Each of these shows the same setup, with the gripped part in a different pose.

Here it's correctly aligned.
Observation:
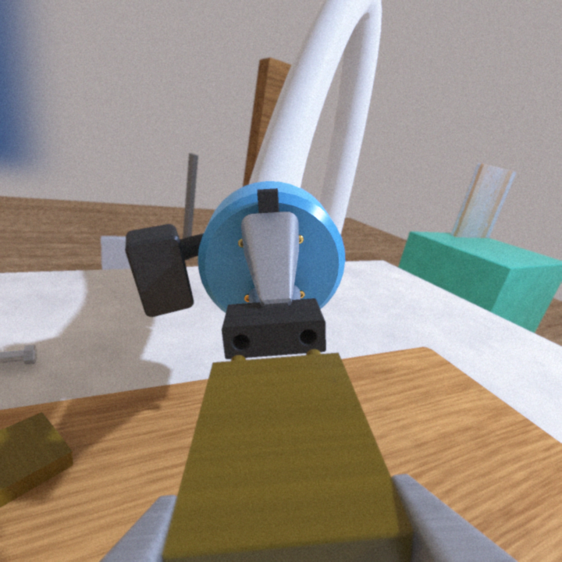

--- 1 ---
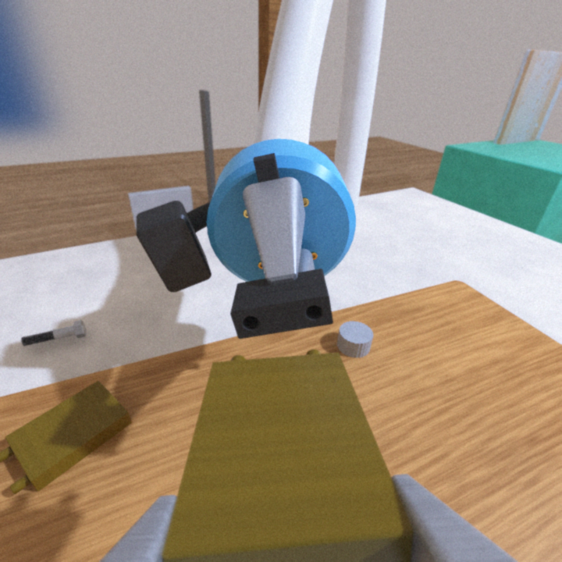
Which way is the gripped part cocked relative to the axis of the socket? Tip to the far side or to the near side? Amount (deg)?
Far side, 11°

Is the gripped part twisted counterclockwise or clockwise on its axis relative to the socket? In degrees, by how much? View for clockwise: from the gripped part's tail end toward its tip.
Clockwise, 8°

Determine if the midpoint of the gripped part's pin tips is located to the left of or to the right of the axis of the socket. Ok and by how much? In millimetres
Left, 2.1 mm

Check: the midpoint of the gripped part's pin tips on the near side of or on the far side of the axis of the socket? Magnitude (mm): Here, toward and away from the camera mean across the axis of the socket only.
Far side, 1.8 mm
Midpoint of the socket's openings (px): [282, 318]
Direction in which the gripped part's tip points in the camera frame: [-0.05, -0.30, 0.95]
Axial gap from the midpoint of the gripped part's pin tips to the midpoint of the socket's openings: 21.1 mm

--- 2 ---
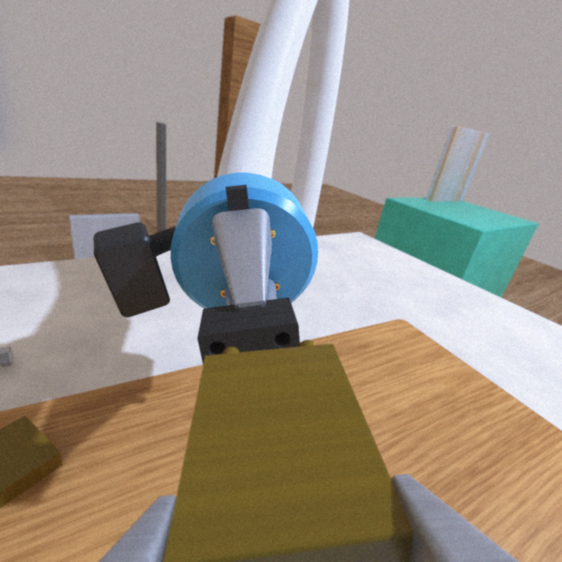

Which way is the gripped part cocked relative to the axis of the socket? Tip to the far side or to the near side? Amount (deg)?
Far side, 1°

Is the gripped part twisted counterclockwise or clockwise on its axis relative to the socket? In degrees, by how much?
Clockwise, 2°

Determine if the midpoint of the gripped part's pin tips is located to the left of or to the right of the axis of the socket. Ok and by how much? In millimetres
Right, 6.5 mm

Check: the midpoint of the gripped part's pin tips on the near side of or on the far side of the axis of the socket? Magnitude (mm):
Near side, 8.1 mm
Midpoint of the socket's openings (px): [250, 344]
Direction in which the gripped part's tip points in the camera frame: [-0.09, -0.37, 0.93]
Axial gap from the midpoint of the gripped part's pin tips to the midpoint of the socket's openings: 16.7 mm

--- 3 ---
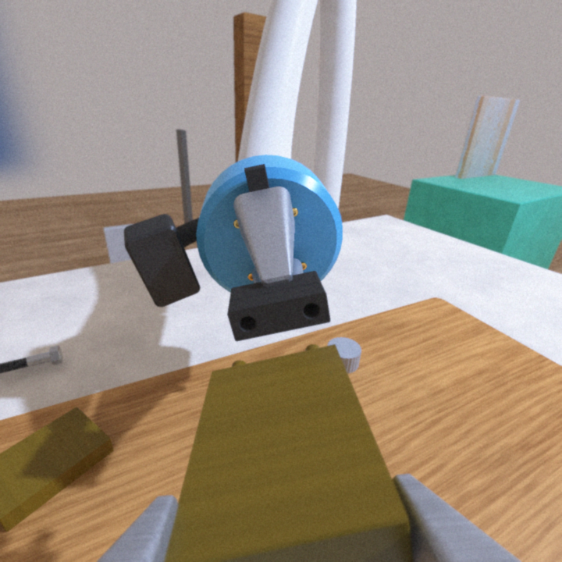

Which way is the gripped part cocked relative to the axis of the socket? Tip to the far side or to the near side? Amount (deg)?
Far side, 5°

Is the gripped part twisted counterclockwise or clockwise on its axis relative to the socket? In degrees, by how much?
Counterclockwise, 1°

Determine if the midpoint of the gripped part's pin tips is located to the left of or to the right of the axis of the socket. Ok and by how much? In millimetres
Left, 3.0 mm

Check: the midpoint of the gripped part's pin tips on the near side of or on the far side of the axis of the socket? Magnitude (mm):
Far side, 4.2 mm
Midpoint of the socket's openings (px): [279, 317]
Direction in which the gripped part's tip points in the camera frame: [-0.05, -0.30, 0.95]
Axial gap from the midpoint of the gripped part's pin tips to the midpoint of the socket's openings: 20.1 mm

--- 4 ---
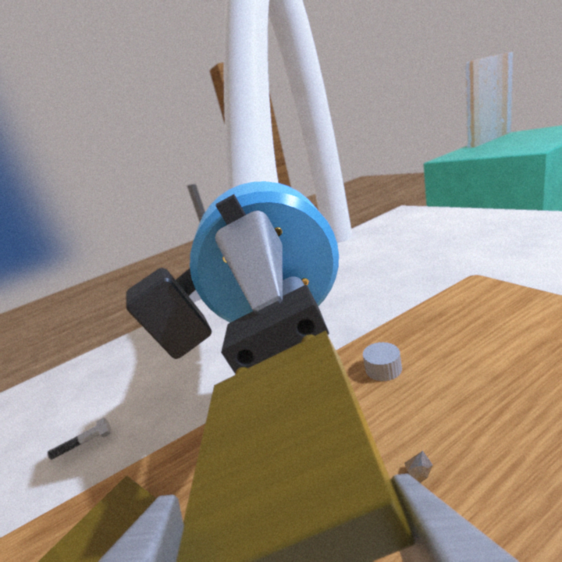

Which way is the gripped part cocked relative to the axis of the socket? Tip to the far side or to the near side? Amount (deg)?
0°

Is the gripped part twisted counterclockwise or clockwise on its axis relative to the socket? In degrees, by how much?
0°

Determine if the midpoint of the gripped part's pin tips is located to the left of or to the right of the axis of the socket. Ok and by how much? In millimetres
Left, 0.1 mm

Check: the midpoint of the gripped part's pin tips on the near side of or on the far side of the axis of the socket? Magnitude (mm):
Near side, 0.1 mm
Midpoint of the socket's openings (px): [275, 342]
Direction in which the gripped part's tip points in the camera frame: [-0.05, -0.31, 0.95]
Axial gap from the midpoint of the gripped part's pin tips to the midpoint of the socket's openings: 10.5 mm

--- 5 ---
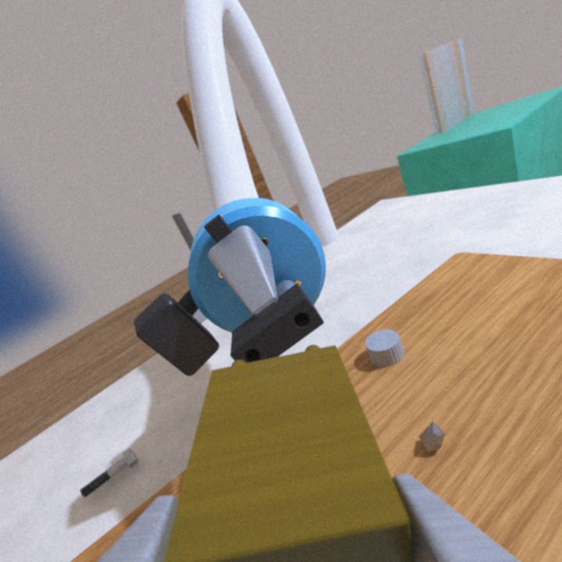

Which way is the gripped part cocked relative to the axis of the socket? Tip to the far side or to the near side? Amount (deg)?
Near side, 2°

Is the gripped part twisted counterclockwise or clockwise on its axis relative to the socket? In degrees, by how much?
Clockwise, 25°

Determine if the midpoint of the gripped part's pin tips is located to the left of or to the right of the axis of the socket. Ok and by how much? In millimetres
Left, 1.9 mm

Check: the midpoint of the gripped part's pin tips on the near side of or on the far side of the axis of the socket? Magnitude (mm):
Near side, 3.9 mm
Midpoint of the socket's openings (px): [277, 338]
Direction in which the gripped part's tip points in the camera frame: [-0.05, -0.30, 0.95]
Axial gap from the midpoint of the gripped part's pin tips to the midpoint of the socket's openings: 23.0 mm

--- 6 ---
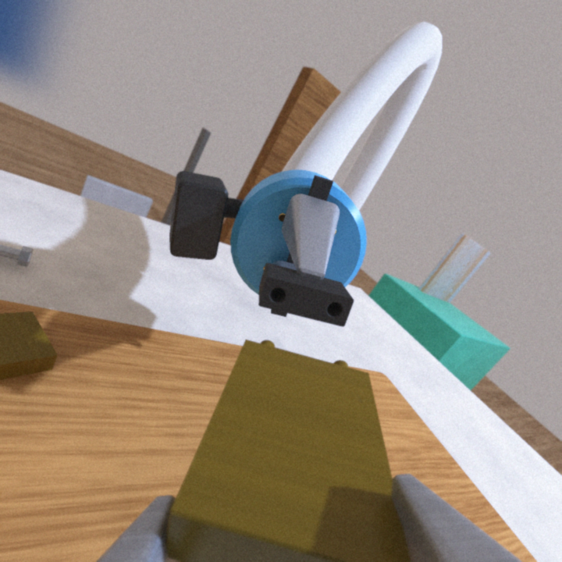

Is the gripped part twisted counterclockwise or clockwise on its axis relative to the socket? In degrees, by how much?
Counterclockwise, 2°

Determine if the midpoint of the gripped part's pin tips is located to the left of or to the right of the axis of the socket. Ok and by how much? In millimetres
Left, 6.4 mm

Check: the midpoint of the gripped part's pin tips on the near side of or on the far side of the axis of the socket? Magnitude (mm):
Far side, 5.1 mm
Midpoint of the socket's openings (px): [306, 302]
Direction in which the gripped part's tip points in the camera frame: [0.11, -0.32, 0.94]
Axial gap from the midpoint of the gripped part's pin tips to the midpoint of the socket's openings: 32.0 mm

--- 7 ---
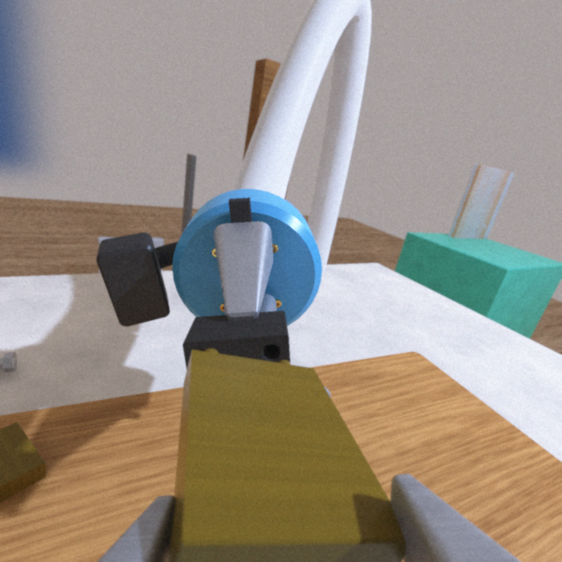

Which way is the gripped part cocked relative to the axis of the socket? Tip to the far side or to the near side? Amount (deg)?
Far side, 1°

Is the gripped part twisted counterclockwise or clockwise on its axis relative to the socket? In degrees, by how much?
Clockwise, 20°

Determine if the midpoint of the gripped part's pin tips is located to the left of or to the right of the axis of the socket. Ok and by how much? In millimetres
Right, 3.8 mm

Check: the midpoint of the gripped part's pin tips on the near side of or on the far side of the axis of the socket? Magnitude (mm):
Near side, 4.8 mm
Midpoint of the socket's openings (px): [237, 355]
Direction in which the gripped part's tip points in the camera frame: [-0.22, -0.30, 0.93]
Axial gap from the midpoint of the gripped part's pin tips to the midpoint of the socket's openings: 11.2 mm
